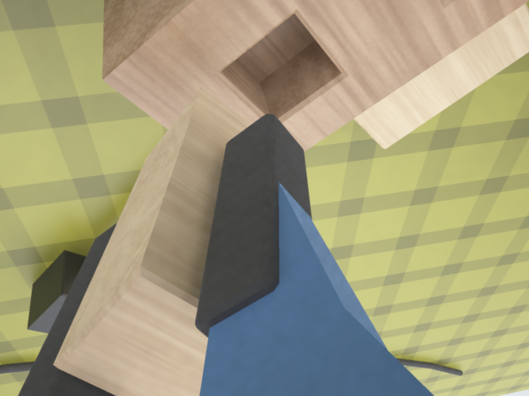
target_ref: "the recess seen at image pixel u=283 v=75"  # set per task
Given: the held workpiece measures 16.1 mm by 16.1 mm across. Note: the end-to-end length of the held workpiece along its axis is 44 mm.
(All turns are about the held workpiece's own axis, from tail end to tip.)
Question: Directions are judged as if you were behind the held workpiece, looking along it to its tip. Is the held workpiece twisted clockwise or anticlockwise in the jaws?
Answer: anticlockwise

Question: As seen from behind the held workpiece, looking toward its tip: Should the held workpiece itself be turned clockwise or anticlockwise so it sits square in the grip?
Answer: clockwise

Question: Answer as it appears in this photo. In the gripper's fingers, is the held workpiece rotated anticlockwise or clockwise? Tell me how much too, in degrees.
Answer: anticlockwise, 13°
